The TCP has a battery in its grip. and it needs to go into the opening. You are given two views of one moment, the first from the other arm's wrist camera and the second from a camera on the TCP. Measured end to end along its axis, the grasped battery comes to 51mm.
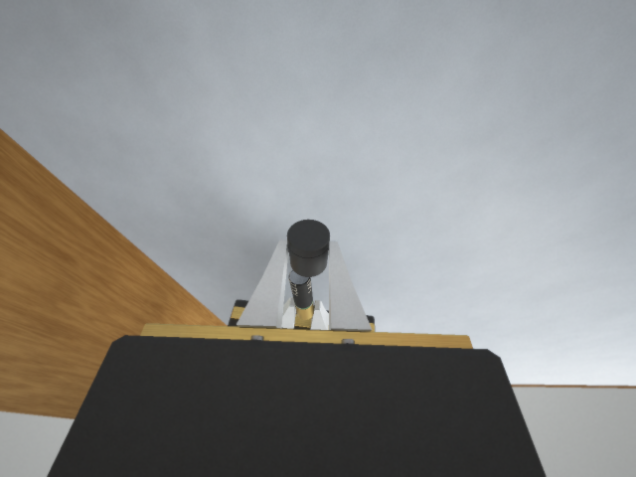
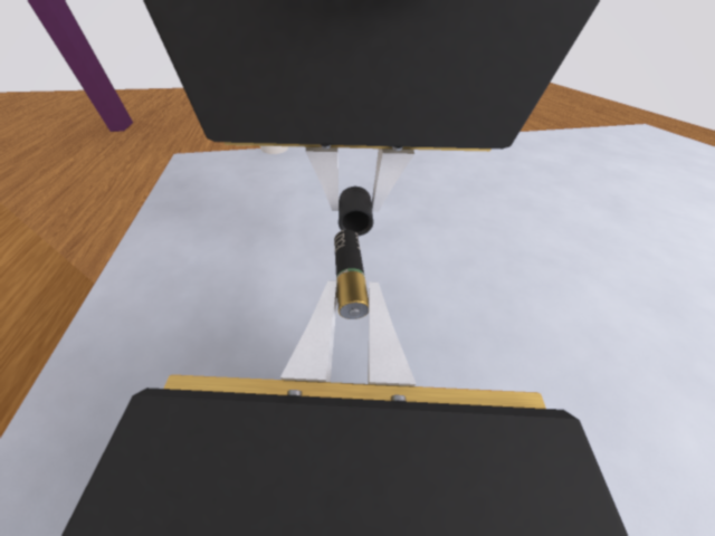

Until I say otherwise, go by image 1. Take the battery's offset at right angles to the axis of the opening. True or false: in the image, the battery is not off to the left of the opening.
False

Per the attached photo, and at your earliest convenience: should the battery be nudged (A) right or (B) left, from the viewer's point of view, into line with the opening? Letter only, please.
A

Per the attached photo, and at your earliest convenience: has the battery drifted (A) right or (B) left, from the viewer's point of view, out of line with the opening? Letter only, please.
B

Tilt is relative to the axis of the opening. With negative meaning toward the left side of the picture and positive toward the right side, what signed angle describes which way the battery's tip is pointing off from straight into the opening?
-3°

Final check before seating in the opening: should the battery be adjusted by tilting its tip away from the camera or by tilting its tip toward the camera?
It should be adjusted by tilting its tip 4° toward the camera.

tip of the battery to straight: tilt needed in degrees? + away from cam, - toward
-4°

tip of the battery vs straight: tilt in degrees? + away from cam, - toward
+4°
